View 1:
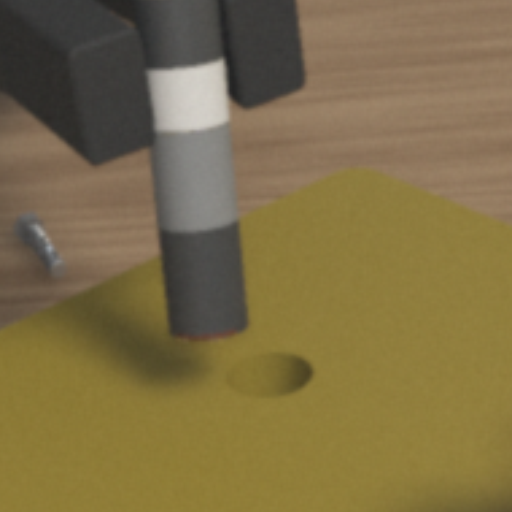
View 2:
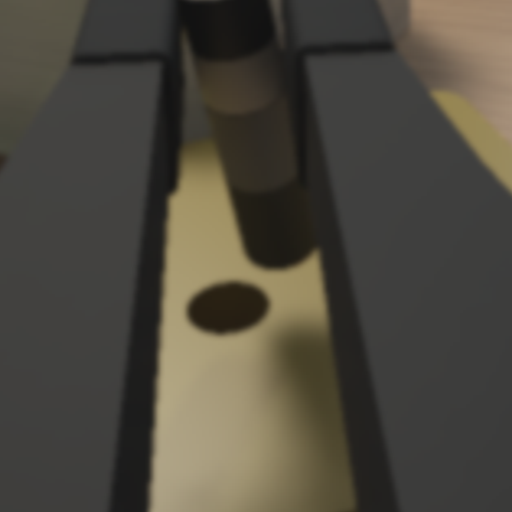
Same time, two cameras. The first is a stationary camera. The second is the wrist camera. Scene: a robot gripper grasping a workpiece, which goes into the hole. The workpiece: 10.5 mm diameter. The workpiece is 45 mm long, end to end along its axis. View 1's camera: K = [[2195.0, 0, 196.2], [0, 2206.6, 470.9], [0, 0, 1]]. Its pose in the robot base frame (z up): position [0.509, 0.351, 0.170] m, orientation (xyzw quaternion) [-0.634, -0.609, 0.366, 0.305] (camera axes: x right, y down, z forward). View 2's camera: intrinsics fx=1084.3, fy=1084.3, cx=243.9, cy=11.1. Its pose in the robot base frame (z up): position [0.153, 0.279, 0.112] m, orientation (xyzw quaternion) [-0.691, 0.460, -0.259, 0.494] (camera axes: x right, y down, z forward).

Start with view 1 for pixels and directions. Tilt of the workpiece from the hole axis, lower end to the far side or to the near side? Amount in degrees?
13° to the near side
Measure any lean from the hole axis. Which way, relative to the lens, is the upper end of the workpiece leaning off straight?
Away from the lens
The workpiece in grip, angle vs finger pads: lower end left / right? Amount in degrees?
9° left
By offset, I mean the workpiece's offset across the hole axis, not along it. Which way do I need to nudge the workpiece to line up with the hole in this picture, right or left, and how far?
Right, 7.4 mm
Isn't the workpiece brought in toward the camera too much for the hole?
Yes
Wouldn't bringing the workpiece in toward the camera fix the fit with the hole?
No
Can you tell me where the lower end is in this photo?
(209, 330)
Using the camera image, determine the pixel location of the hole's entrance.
(269, 374)
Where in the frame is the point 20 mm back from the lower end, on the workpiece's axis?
(193, 179)
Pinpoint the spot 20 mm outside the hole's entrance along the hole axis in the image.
(258, 241)
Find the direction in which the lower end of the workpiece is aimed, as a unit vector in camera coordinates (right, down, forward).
[0.10, 0.93, 0.34]
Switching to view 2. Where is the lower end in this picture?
(281, 242)
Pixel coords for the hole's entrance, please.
(227, 307)
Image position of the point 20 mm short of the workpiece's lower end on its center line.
(254, 130)
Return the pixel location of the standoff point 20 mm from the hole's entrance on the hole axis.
(211, 181)
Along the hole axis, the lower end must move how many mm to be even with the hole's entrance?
9.6 mm
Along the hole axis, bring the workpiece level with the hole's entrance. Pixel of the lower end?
(287, 301)
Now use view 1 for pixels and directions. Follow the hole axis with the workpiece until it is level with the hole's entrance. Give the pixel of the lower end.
(215, 393)
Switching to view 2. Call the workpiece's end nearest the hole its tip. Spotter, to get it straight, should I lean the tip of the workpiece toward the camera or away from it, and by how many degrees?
Toward the camera, 12°
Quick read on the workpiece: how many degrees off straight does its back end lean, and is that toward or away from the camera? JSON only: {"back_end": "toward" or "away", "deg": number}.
{"back_end": "toward", "deg": 12}
